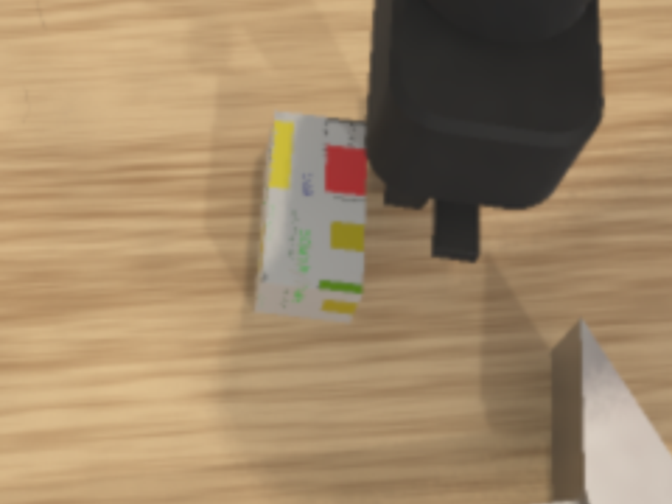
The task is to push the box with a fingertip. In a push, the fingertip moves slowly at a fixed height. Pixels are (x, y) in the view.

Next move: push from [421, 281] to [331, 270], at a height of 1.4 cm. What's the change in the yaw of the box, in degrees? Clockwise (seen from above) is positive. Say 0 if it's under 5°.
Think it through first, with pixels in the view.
In the view, it goes mostly left.
The center of mass is at [311, 215].
The push's line passes below the center of mass.
Pushing left, below the center of mass, turns it clockwise.
Answer: 20
